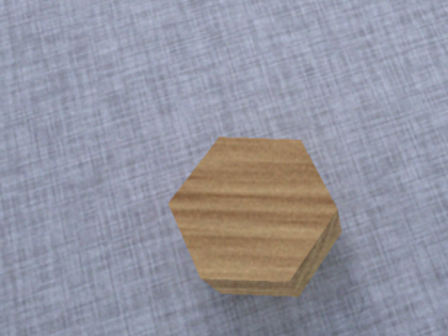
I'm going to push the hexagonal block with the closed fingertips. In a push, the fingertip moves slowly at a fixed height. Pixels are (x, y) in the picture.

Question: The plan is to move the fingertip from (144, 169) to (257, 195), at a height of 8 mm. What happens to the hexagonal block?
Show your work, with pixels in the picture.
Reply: In the picture, it goes mostly right.
The center of mass is at (260, 218). Projected to the push's height, it's at (262, 222).
The push's line passes above the center of mass.
Pushing right, above the center of mass, turns it clockwise.
Answer: It slides, and turns clockwise by about 25° (seen from above).
